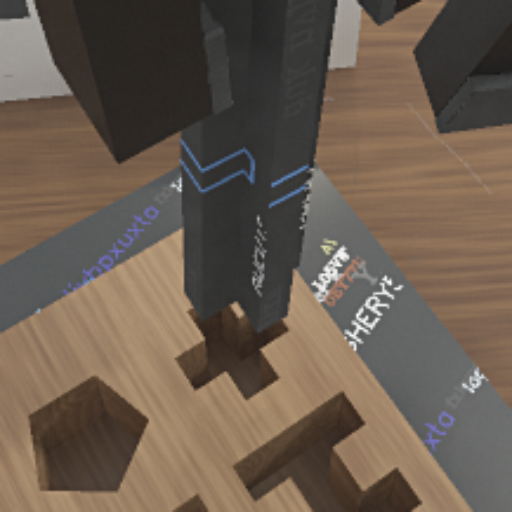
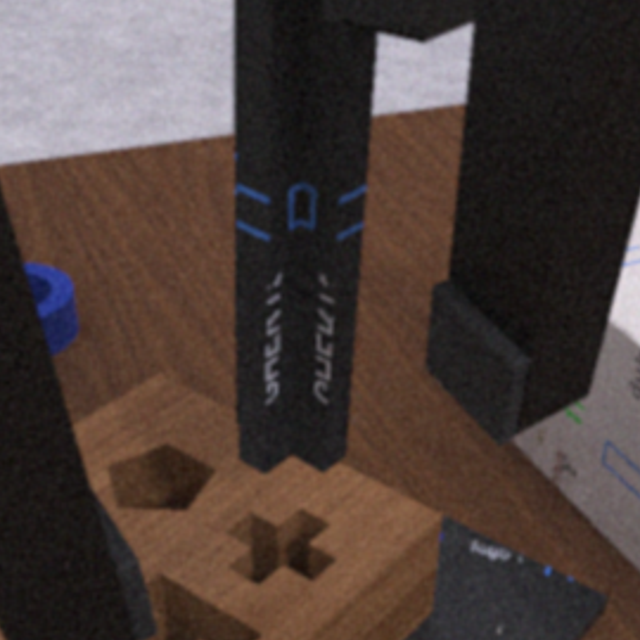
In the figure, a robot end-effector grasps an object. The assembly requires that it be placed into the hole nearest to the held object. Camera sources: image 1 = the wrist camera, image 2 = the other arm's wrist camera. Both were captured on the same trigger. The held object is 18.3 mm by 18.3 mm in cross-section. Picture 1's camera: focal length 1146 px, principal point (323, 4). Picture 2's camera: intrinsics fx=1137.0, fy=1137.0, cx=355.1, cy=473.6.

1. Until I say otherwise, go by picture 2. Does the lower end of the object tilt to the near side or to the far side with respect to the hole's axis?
Far side
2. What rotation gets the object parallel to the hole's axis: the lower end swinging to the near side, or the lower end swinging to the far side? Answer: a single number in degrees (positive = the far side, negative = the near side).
-2
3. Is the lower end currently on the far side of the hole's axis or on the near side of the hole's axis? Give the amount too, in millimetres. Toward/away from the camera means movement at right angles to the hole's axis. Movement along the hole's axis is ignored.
Near side, 1.6 mm
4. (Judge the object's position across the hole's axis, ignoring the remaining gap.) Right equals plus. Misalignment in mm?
1.9 mm
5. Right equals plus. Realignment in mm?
-1.9 mm
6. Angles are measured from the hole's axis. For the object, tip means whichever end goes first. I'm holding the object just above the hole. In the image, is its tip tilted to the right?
No
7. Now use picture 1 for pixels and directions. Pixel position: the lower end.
(242, 279)
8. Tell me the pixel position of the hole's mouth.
(232, 344)
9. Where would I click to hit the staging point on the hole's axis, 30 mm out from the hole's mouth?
(228, 272)
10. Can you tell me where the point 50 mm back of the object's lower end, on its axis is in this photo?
(253, 107)
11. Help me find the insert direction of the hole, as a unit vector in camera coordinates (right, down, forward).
[-0.04, 0.62, 0.79]
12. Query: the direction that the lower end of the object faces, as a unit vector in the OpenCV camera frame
[-0.08, 0.63, 0.77]
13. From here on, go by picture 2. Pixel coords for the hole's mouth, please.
(280, 545)
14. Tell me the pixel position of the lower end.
(290, 439)
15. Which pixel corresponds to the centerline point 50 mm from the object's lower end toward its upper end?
(300, 142)
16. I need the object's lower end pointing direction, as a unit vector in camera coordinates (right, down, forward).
[-0.06, 0.76, 0.65]
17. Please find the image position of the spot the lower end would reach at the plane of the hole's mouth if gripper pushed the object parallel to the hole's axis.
(291, 551)
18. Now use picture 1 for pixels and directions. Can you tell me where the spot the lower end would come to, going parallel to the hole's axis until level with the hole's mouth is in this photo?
(244, 336)
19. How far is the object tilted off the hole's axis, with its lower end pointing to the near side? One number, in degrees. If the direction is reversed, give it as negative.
1
